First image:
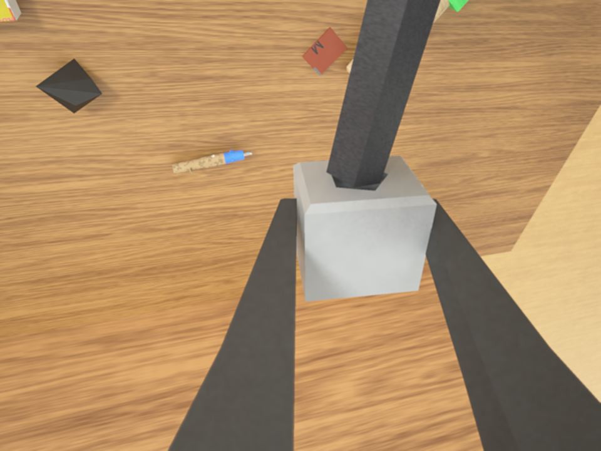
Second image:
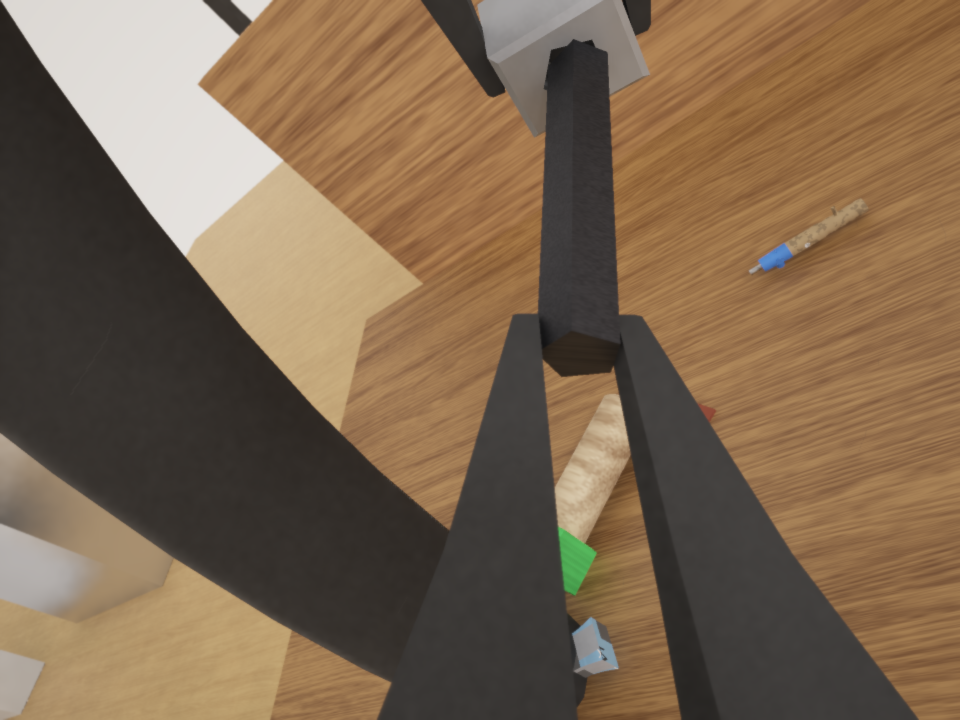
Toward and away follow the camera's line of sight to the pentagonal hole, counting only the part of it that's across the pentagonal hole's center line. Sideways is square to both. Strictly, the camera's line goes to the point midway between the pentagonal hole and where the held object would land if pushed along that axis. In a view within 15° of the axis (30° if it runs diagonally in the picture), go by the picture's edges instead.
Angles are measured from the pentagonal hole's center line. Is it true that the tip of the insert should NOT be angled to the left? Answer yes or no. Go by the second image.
no
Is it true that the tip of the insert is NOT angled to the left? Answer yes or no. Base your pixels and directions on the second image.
yes
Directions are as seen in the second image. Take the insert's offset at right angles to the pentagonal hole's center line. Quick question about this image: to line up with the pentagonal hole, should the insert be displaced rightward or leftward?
It should be displaced leftward.
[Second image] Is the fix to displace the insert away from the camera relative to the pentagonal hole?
Yes
